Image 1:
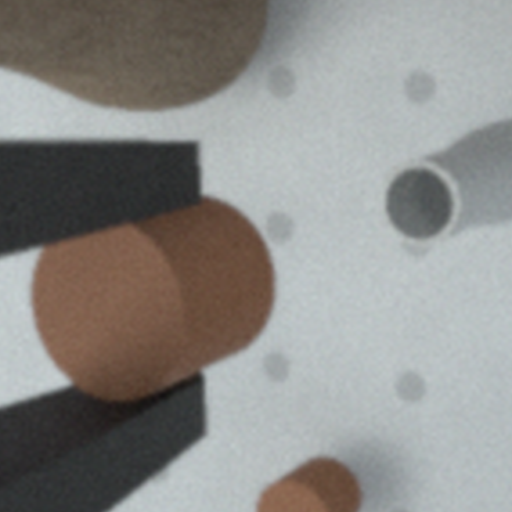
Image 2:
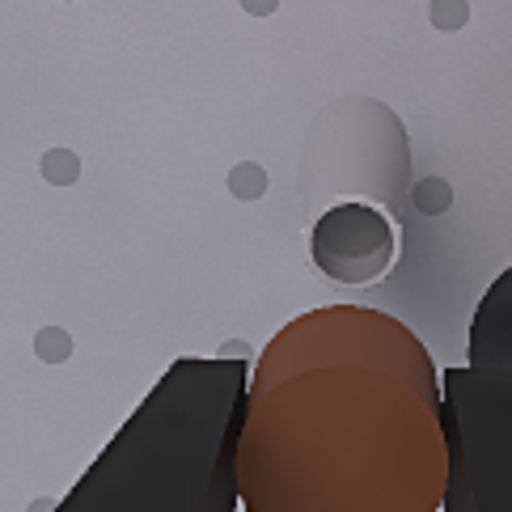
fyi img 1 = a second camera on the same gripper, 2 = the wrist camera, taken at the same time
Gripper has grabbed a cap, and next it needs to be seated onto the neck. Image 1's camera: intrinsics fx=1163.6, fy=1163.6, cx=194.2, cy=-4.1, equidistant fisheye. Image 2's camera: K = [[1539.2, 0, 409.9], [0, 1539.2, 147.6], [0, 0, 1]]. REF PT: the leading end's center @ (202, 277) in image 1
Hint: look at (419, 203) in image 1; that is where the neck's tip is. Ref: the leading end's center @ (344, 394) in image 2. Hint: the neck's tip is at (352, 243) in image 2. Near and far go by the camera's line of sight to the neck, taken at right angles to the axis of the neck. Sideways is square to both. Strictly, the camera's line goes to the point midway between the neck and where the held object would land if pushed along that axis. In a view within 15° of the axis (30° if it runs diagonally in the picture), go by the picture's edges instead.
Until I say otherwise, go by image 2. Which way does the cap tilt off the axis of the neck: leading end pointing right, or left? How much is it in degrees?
0 deg
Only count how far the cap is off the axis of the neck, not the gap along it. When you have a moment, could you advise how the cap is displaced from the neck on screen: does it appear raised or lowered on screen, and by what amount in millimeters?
Raised, 1.4 mm
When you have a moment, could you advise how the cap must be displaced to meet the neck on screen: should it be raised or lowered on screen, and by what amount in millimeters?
Lowered, 1.4 mm
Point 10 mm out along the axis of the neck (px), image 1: (395, 212)
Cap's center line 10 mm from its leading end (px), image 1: (151, 293)
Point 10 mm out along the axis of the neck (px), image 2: (351, 263)
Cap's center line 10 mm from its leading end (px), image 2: (343, 431)
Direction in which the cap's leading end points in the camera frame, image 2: [-0.03, -0.19, 0.98]
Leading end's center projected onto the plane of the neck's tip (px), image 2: (351, 233)
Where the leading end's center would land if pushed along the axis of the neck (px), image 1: (410, 203)
